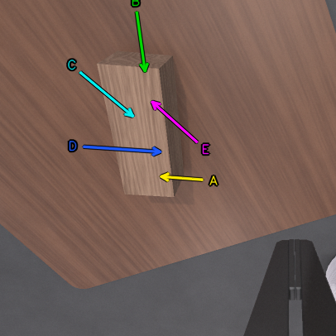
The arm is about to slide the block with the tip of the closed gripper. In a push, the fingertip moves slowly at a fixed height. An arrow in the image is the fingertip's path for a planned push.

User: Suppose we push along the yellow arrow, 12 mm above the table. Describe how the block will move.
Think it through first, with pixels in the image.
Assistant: The push goes from (202, 179) to (161, 176).
In the image, it goes mostly left.
The center of mass is at (147, 128).
The push's line passes below the center of mass.
Pushing left, below the center of mass, turns it clockwise.
Answer: It slides, and turns clockwise by about 20° (seen from above).
